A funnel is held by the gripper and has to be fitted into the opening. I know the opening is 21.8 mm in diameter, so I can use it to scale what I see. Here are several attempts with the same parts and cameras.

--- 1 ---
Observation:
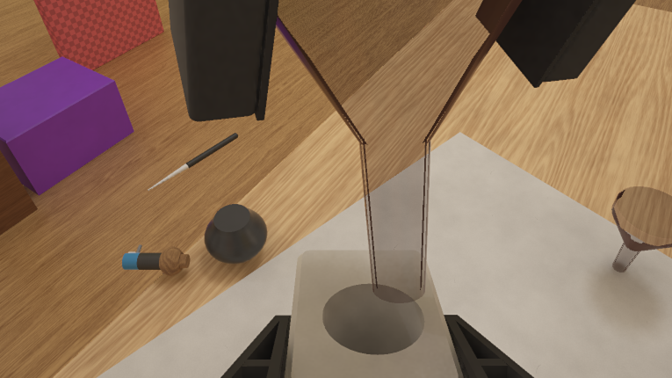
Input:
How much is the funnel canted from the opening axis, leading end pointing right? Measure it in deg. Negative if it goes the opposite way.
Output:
4
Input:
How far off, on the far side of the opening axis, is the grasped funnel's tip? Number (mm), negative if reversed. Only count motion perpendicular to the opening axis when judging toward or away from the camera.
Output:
3
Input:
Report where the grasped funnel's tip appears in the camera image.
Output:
(398, 287)

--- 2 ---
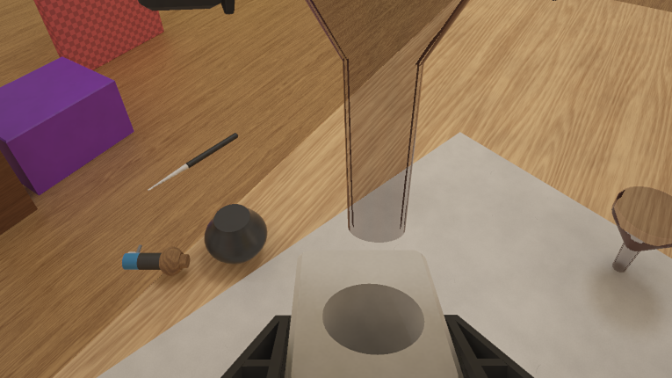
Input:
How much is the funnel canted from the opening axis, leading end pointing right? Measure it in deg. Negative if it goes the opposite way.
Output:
0
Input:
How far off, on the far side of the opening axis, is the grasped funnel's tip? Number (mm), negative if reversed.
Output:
0
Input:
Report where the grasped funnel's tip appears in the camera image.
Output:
(376, 226)

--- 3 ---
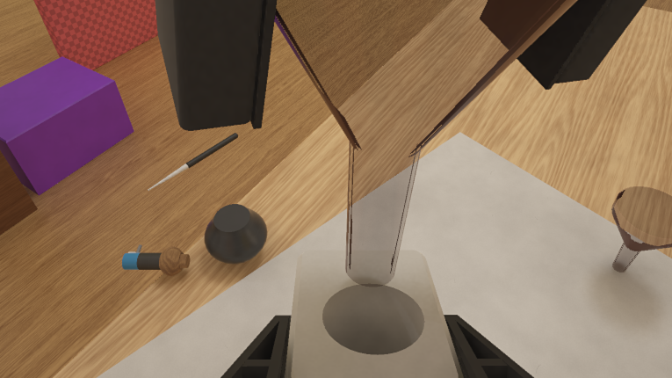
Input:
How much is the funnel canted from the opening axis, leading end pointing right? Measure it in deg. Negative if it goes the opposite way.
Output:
-4
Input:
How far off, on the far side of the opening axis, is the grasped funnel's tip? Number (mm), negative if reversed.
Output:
9
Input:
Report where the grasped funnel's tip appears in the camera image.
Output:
(369, 268)

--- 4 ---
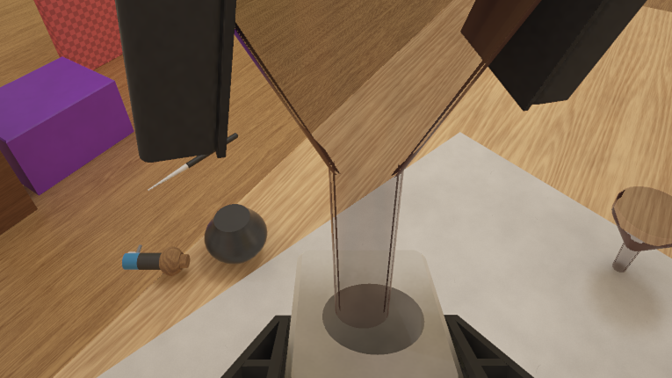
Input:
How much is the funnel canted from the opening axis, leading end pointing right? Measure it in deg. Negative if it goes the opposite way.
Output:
0
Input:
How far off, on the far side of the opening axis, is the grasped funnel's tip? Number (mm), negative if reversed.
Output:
-1
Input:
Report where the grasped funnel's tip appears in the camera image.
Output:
(361, 309)

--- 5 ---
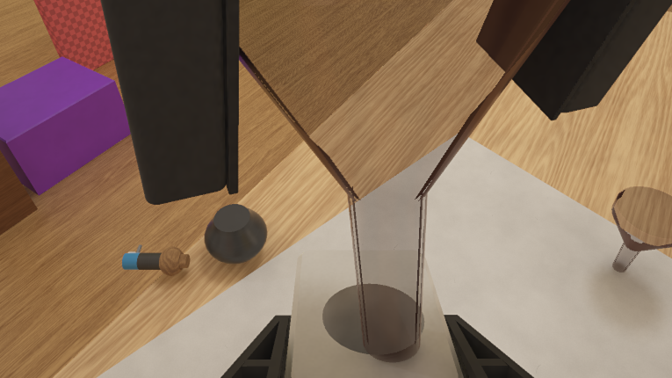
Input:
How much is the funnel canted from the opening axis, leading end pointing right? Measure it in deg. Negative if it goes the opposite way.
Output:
4
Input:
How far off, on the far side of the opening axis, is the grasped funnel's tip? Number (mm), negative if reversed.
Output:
-7
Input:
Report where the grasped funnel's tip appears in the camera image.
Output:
(391, 340)

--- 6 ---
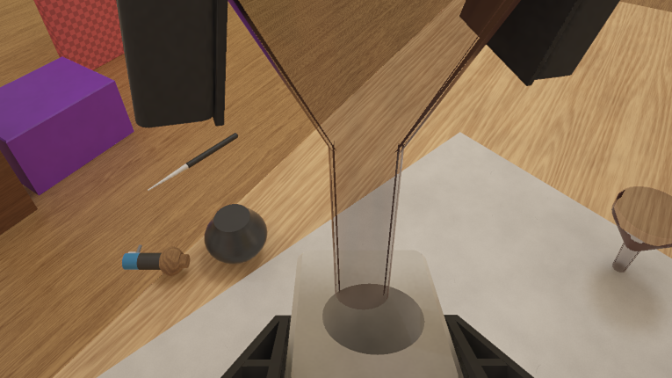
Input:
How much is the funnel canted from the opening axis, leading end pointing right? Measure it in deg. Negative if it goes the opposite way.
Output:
0
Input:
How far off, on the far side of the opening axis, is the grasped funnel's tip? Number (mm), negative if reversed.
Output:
0
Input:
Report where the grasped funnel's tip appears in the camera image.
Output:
(361, 291)

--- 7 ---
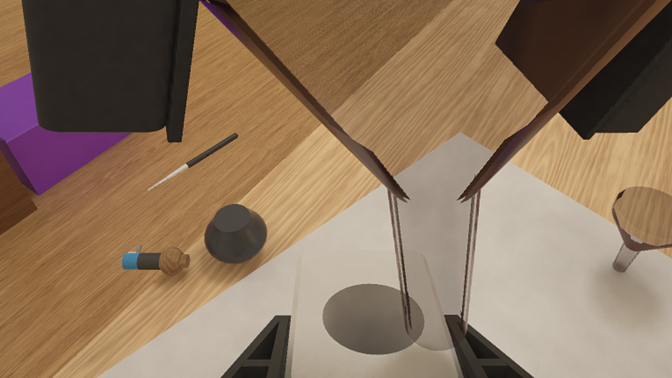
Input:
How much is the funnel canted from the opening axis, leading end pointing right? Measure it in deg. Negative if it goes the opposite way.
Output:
5
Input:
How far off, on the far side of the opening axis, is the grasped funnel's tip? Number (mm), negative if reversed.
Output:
-10
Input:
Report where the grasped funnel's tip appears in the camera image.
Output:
(435, 323)

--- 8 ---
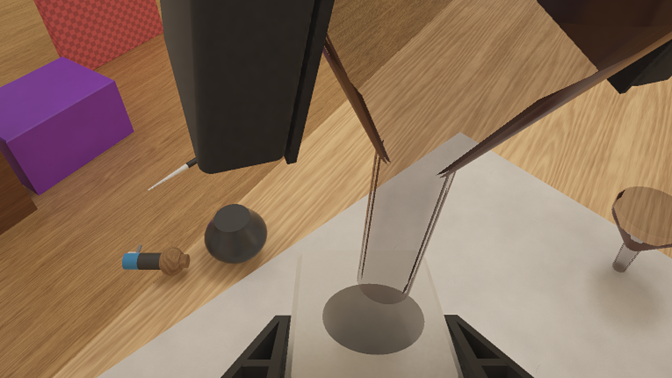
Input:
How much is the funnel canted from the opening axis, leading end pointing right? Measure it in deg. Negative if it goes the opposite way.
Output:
-8
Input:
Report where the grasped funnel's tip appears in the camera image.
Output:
(384, 281)
